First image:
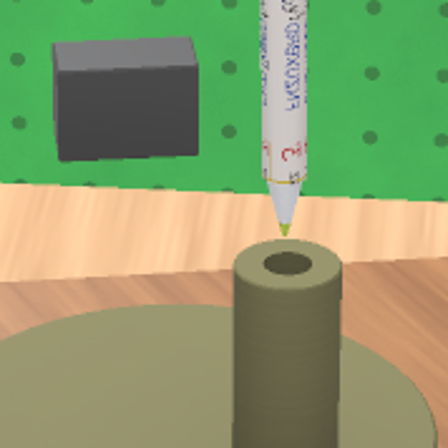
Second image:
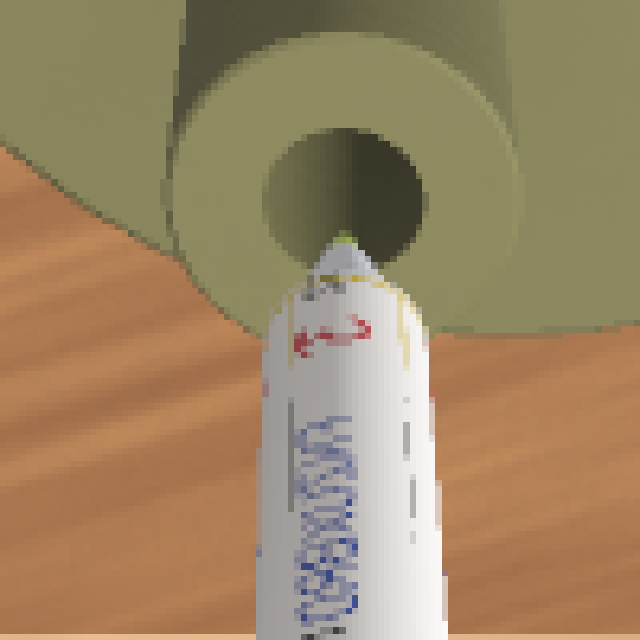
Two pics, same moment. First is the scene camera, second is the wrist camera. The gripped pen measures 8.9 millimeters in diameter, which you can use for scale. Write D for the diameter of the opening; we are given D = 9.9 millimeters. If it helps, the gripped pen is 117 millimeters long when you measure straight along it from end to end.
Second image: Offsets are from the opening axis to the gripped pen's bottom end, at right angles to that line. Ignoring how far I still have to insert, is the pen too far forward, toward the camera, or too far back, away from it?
It's too far forward.
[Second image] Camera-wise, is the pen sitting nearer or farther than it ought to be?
nearer
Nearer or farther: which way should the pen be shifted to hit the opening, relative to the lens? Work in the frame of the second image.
Farther
